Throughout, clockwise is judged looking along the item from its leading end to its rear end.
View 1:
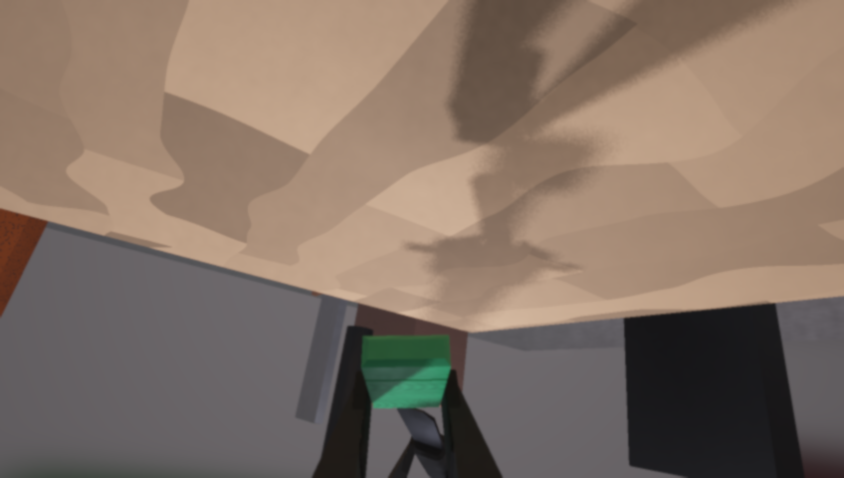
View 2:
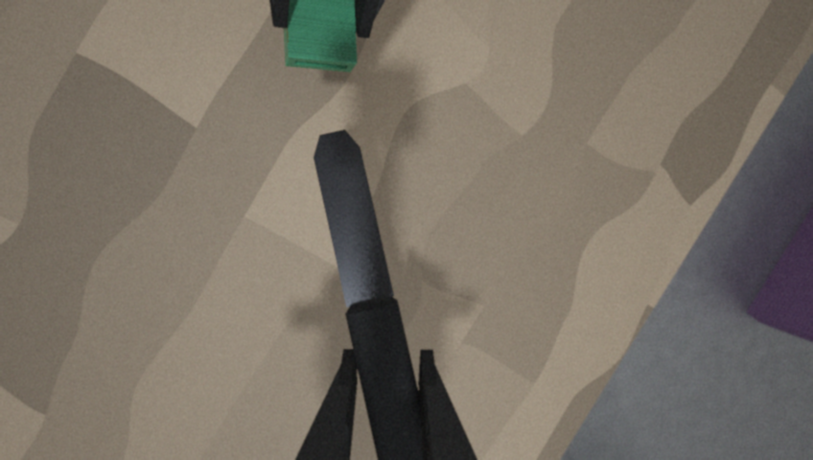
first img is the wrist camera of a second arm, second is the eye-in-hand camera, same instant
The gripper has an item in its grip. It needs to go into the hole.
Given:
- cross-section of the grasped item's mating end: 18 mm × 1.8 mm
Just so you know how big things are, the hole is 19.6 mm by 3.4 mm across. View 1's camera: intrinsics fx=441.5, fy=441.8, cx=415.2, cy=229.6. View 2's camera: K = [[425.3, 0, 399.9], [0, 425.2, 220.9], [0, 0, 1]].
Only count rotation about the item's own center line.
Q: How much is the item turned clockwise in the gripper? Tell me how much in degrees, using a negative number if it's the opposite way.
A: 0
